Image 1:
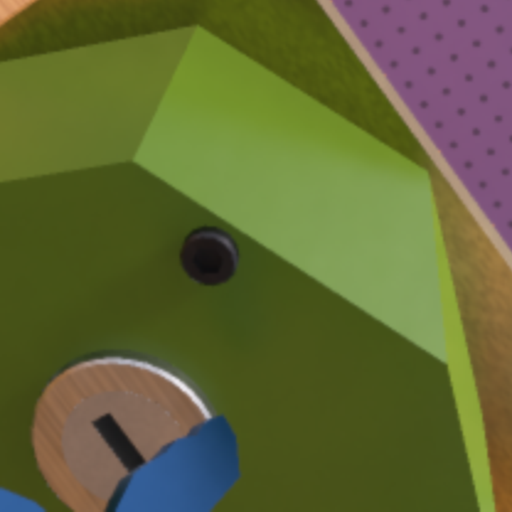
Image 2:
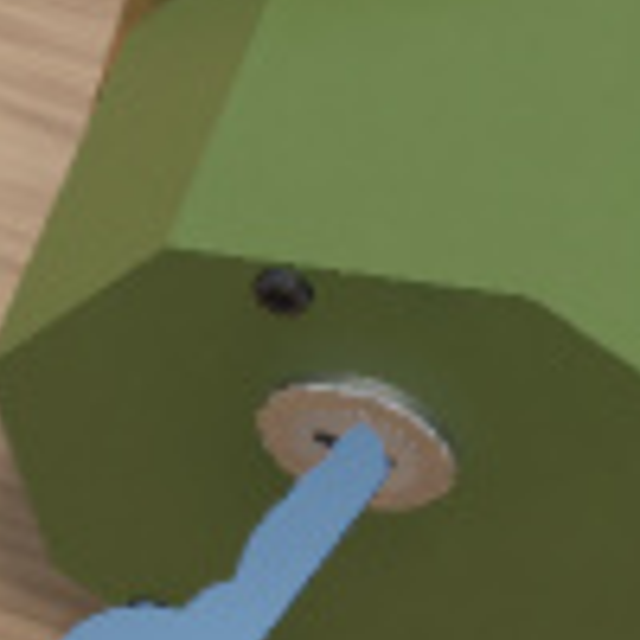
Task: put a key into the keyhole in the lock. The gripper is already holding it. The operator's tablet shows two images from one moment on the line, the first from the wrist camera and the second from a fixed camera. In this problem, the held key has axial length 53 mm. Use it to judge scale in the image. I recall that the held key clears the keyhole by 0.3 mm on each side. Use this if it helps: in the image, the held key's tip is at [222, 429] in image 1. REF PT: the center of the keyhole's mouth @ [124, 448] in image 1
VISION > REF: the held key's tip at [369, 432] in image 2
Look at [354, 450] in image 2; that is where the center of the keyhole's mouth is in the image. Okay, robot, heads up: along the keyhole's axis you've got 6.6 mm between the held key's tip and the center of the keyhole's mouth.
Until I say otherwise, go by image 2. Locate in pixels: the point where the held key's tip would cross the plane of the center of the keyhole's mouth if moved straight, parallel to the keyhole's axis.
[387, 384]
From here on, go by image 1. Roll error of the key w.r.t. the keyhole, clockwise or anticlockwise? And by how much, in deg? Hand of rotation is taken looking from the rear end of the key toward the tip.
Anticlockwise, 2°
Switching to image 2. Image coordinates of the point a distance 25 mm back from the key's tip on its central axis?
[233, 609]
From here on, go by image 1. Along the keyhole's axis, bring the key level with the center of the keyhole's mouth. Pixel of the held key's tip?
[229, 394]
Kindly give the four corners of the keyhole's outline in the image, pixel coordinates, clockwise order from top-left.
[90, 422], [109, 411], [157, 475], [138, 485]
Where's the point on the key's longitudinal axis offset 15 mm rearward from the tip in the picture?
[154, 498]
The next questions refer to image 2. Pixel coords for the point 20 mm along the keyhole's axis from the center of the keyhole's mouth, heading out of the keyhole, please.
[300, 595]
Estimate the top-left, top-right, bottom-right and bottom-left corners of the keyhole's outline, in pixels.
[317, 428], [397, 459], [391, 471], [312, 440]
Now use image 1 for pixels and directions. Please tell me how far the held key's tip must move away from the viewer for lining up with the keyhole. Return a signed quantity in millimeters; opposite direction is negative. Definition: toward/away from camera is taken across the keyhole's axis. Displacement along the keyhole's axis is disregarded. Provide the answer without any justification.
10.9
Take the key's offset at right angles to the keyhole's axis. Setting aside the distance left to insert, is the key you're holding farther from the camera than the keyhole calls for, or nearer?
Nearer
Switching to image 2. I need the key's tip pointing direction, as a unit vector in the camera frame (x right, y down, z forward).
[0.63, -0.74, 0.24]
